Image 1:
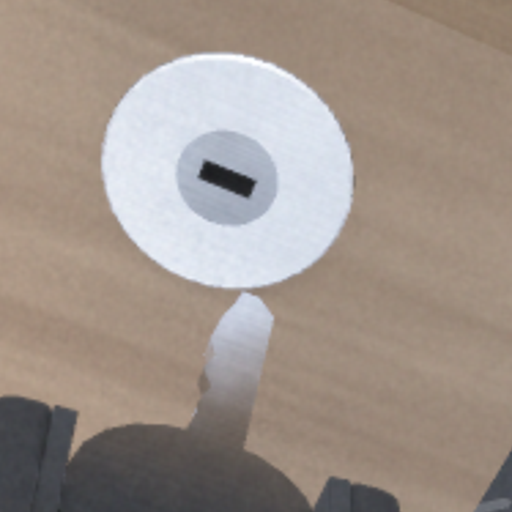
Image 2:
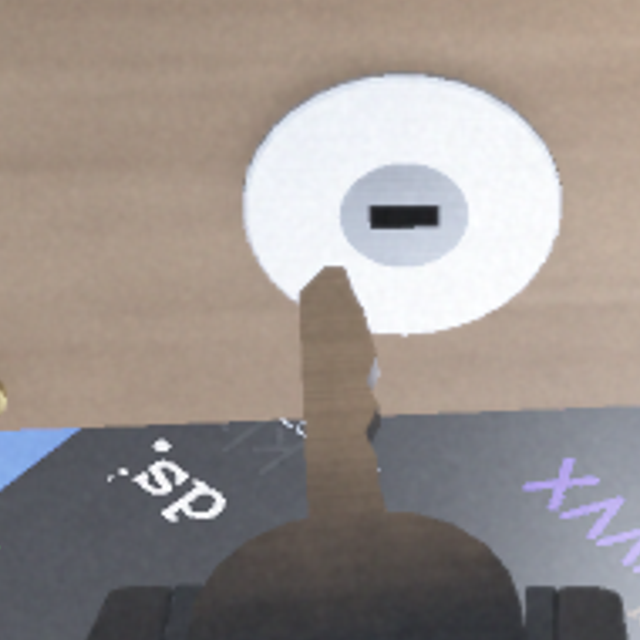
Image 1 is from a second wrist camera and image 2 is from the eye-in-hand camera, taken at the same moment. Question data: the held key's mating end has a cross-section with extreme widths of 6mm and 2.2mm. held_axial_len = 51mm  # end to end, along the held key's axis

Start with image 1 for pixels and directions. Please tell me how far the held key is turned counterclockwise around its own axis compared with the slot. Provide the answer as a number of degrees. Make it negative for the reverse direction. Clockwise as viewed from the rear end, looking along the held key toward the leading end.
2

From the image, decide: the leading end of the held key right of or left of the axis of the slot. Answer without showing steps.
Right

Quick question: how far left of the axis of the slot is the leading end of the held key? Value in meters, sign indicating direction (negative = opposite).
-0.0060

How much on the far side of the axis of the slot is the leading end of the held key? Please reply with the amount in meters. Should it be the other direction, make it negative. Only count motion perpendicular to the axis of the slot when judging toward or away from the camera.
0.0064

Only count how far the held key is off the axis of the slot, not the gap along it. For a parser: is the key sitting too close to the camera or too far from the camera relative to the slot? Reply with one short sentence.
It is too far from the camera.
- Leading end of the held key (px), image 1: (248, 302)
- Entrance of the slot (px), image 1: (227, 179)
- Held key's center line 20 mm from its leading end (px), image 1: (222, 400)
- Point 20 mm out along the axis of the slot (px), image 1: (202, 257)
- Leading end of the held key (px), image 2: (335, 276)
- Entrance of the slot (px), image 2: (404, 216)
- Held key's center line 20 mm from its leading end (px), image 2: (345, 444)
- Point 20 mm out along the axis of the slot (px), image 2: (418, 361)
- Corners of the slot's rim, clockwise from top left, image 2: (369, 205), (439, 204), (439, 227), (369, 228)
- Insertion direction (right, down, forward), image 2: [-0.14, -0.76, 0.64]
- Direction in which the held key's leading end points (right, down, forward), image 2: [-0.15, -0.76, 0.64]
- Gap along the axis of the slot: 0.0153 m
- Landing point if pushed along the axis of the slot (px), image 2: (329, 167)
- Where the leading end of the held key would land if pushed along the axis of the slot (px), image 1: (263, 240)
